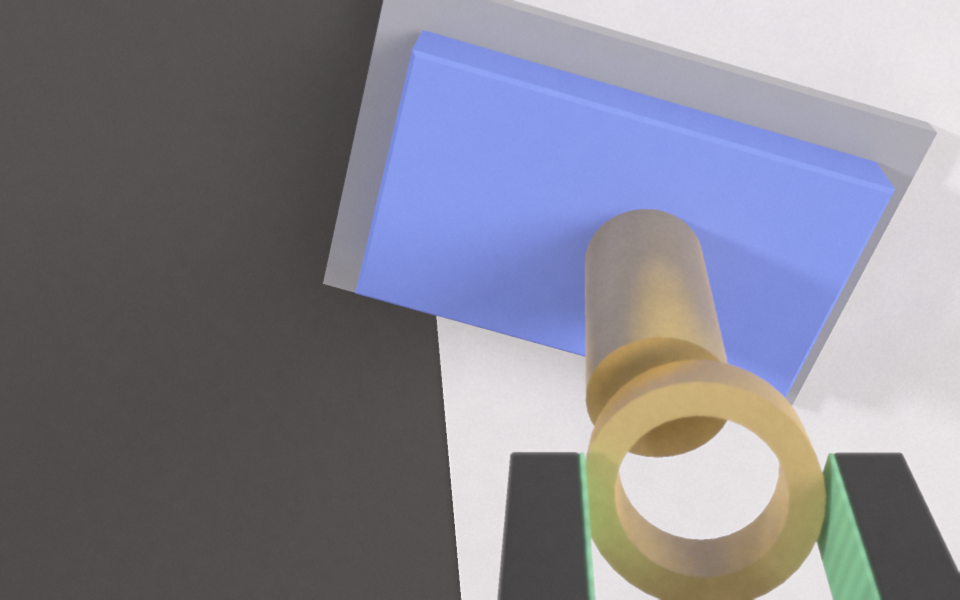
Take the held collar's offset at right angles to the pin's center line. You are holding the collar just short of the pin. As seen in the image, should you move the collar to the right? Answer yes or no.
No
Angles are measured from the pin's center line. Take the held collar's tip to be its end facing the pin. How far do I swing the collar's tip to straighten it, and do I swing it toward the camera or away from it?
19°, toward the camera
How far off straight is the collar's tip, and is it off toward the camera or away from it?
19°, away from the camera
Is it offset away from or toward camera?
Away
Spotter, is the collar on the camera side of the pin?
No
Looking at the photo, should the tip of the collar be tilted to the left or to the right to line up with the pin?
To the left.
